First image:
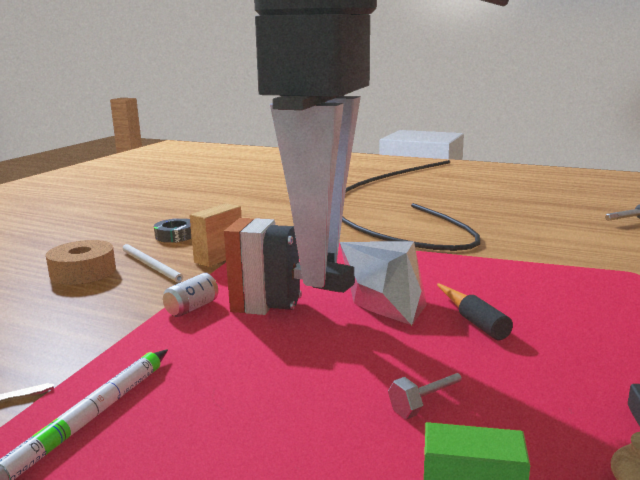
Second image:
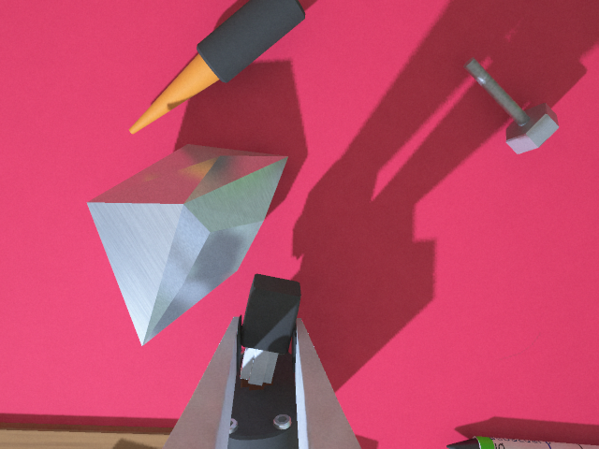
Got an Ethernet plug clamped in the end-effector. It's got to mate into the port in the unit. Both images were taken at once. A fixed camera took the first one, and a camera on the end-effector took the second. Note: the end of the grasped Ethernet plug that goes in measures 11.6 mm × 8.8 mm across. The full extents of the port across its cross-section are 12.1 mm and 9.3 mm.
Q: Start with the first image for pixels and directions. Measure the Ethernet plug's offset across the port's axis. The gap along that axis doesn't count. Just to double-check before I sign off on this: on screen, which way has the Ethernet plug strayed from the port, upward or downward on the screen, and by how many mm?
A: Upward, 1.1 mm
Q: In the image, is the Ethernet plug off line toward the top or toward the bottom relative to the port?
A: Toward the top
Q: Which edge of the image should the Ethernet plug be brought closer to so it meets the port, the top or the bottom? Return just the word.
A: bottom
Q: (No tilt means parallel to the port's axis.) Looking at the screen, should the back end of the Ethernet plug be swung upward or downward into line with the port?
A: upward
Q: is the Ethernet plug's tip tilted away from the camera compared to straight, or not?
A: yes
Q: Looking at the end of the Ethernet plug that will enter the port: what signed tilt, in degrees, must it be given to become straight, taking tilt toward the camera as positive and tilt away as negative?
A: 15.4°
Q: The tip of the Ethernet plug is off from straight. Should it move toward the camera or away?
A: toward
